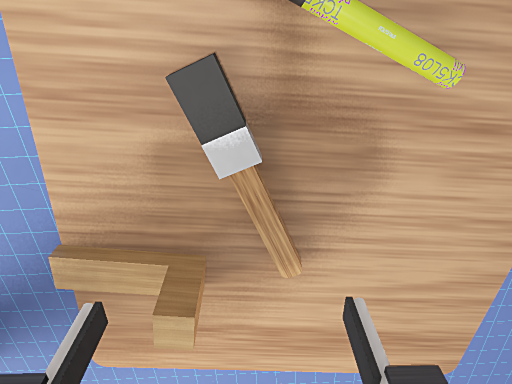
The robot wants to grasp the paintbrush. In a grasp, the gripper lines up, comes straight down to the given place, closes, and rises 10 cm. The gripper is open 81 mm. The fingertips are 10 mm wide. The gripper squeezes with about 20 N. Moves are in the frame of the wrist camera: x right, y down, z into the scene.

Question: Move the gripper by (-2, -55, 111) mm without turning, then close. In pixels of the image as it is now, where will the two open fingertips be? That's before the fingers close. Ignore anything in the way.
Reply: (177, 170) and (296, 168)

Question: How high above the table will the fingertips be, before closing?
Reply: 8 mm

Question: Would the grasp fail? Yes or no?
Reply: No

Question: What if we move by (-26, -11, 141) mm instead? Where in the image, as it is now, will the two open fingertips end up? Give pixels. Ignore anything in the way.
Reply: (155, 230) and (260, 228)

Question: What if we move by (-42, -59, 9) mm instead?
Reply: (3, 142) and (223, 139)

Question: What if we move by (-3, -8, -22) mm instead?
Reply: (57, 312) and (353, 306)

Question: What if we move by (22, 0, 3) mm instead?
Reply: (173, 308) and (404, 303)

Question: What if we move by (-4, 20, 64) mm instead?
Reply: (152, 305) and (303, 302)

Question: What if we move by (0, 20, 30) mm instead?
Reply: (137, 331) and (324, 327)
